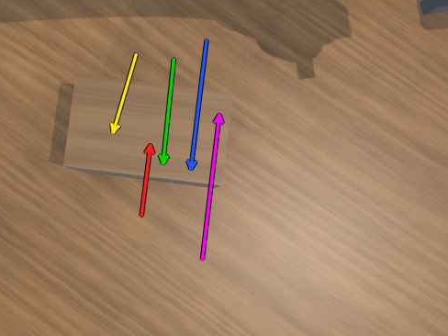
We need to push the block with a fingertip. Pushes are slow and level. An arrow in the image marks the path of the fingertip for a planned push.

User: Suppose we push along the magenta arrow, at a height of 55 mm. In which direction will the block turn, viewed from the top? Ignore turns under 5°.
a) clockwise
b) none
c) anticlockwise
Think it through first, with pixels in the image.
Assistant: The push goes from [202, 258] to [219, 115].
In the image, it goes mostly up.
The center of mass is at [150, 135].
The push's line passes right of the center of mass.
Pushing up, right of the center of mass, turns it counterclockwise.
Answer: c
